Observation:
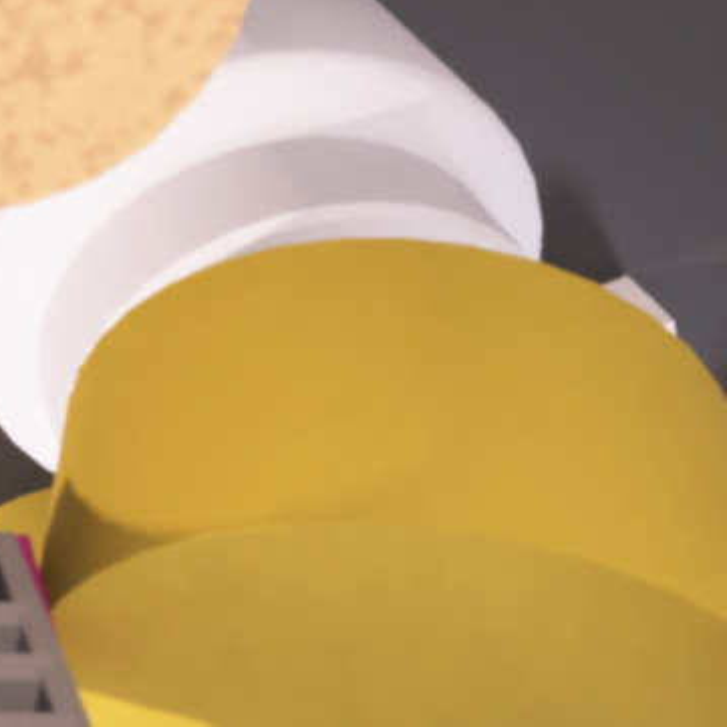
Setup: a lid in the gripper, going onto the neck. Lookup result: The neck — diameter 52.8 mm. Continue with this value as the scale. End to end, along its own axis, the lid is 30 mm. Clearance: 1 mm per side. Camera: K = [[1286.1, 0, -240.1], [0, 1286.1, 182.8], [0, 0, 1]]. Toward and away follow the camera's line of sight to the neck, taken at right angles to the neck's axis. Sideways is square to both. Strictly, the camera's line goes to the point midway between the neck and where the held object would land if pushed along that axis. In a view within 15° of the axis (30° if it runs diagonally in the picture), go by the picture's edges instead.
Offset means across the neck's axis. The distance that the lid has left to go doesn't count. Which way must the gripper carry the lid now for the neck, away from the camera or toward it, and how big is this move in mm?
Away from the camera, 3.8 mm.

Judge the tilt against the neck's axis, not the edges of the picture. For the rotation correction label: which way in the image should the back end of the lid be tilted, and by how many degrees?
Right, 20°

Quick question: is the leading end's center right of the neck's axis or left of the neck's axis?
right

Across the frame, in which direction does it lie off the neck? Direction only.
right

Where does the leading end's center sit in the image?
(370, 463)

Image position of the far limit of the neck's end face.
(393, 552)

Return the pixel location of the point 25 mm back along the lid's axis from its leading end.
(386, 699)

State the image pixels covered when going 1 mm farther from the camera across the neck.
6.8

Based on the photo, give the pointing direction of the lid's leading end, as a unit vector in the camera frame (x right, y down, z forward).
[0.30, -0.62, 0.73]

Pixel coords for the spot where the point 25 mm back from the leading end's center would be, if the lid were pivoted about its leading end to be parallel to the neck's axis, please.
(504, 686)

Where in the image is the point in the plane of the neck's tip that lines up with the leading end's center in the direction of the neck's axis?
(323, 383)

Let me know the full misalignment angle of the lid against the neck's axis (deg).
20 degrees

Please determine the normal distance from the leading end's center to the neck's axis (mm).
4.6 mm
